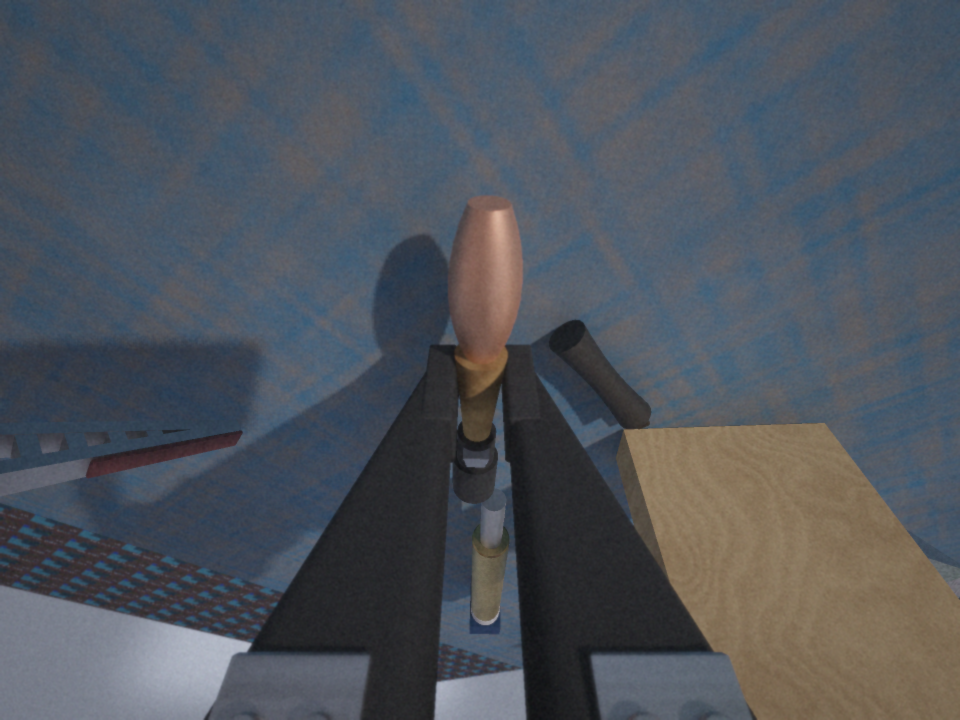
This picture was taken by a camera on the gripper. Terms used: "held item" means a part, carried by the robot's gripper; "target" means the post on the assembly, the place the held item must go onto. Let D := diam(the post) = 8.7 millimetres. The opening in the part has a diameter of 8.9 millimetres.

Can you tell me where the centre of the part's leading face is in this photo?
[473, 485]

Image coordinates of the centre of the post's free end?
[493, 499]

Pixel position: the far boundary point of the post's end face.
[494, 488]

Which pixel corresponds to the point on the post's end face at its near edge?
[493, 511]

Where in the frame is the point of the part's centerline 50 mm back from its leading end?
[480, 370]

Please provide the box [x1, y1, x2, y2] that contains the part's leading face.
[452, 467, 494, 504]

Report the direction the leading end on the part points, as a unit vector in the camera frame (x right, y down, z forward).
[-0.04, 0.75, 0.66]

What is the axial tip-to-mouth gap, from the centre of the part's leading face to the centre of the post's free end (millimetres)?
13.3 mm

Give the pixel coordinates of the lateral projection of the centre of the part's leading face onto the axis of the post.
[495, 479]

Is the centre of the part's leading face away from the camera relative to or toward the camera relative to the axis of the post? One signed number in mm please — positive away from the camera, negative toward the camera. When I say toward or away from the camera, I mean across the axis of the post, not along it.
-2.6

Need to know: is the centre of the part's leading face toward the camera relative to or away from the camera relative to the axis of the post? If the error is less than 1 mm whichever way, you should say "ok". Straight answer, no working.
toward

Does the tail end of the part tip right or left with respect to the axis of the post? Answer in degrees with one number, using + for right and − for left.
1

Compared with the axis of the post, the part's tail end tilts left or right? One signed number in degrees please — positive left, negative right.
-1

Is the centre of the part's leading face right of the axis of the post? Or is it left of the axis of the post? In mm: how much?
left, 7.0 mm

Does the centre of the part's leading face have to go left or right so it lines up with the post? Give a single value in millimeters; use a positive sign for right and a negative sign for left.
7.0

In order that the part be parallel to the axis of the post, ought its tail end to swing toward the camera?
yes

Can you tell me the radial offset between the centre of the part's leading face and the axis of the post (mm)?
7.5 mm
